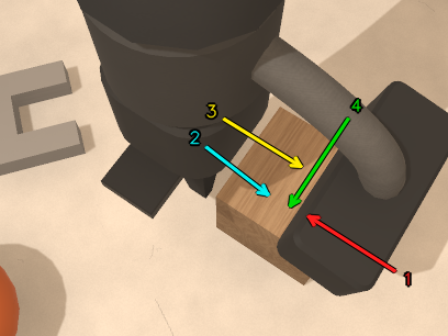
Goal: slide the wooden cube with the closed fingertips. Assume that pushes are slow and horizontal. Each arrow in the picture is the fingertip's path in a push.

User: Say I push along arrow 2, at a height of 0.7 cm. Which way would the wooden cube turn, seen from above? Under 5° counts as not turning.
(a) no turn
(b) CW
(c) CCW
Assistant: a
